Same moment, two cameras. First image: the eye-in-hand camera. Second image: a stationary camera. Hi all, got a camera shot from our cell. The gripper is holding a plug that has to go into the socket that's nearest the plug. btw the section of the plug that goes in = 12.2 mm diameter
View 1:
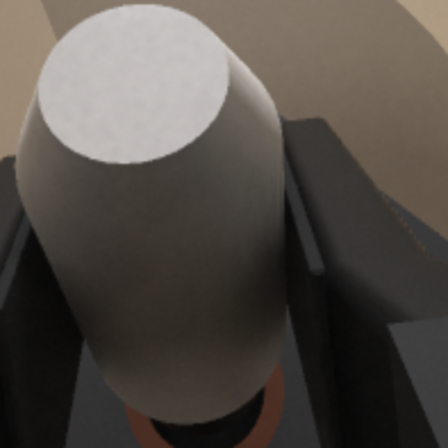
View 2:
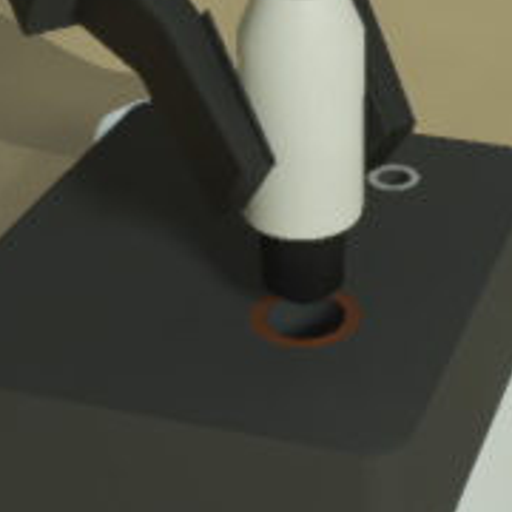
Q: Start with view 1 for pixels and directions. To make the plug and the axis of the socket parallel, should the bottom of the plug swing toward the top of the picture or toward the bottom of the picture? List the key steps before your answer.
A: Bottom at [199, 371]
30 mm back along its center line: [167, 227]
If it were straight, that would be at [168, 248]
The difference has a component of 21.6 px toward the top of the picture
At about 13.59 px/mm, that's 21.6 / 13.59 = 1.6 mm
Its upper end leans asin(1.6 / 30) = 3° that way, so its bottom points toward the bottom of the picture
So: Up
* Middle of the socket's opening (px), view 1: [203, 386]
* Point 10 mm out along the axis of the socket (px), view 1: [195, 356]
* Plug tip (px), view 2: [303, 287]
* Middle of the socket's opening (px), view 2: [304, 316]
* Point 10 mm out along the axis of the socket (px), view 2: [302, 258]
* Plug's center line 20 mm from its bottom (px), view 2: [301, 170]
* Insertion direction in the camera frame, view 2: [-0.01, 0.86, 0.52]
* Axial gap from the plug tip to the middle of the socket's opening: 5.2 mm
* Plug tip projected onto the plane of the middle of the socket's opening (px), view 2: [304, 316]
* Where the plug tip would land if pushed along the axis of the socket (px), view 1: [203, 386]
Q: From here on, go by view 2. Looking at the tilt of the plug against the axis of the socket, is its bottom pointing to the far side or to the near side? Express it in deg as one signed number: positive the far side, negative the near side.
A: +3
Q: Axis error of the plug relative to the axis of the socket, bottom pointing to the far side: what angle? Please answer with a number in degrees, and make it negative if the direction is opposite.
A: +3
